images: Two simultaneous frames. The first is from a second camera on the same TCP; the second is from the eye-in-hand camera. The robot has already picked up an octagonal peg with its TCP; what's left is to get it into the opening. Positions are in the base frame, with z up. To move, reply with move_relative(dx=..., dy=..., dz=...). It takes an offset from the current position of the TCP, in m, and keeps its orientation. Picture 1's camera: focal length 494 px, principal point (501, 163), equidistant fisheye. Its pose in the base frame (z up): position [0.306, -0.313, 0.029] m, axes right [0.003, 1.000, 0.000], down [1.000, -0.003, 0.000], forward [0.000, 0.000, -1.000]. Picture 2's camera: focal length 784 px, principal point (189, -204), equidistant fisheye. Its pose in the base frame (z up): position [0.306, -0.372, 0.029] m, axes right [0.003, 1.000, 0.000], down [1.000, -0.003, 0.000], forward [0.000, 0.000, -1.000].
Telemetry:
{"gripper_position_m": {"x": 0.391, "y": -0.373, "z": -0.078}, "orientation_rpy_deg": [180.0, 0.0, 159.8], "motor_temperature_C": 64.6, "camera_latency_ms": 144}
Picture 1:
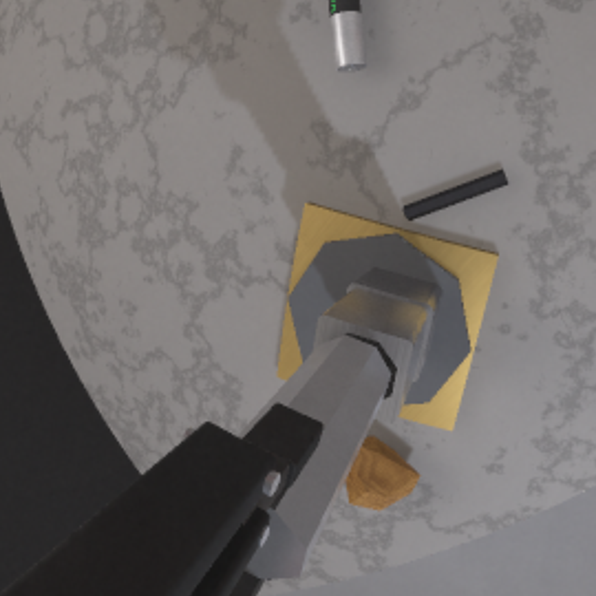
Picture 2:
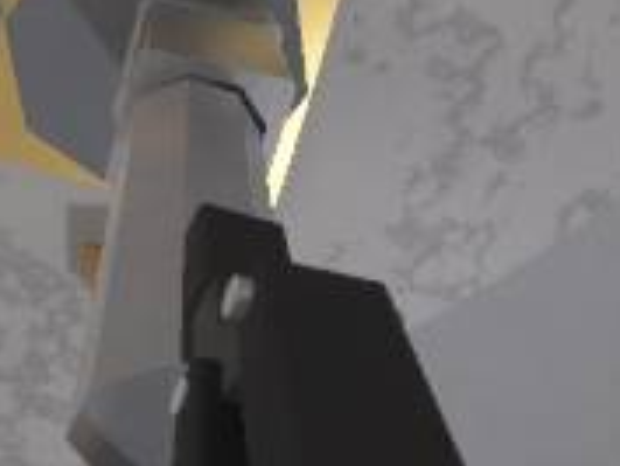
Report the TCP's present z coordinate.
-0.078 m
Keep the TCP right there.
move_relative(dx=0.000, dy=0.000, dz=0.000)
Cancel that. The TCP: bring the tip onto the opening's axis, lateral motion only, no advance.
move_relative(dx=0.000, dy=0.002, dz=0.000)
